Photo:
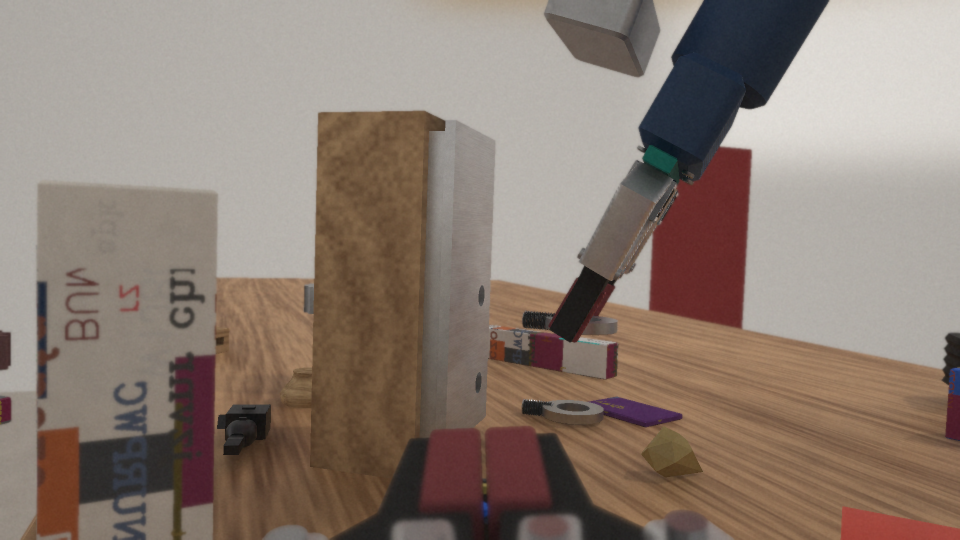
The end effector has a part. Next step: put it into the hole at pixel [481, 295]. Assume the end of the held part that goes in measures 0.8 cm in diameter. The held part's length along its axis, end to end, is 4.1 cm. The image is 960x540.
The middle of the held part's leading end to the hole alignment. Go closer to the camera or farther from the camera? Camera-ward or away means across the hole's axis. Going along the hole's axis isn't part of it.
closer

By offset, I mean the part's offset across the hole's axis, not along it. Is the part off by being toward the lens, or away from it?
Away from the lens, 22.1 mm.

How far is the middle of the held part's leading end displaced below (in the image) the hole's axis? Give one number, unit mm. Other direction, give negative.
8.8

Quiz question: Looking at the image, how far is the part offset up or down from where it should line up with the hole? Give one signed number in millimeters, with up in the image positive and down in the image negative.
-8.8 mm

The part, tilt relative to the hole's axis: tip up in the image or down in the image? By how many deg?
1 deg up

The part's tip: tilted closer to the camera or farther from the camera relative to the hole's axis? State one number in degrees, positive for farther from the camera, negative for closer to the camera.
5

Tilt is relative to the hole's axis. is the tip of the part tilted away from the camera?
yes
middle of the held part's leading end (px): (524, 319)
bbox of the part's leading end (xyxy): [521, 310, 527, 328]
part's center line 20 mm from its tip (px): (569, 323)
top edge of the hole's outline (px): (482, 285)
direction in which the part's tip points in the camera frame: [-0.93, -0.06, 0.37]
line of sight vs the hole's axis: 74 deg
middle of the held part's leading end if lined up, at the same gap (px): (514, 297)
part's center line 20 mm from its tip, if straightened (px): (570, 322)
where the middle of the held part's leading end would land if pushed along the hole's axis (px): (493, 317)
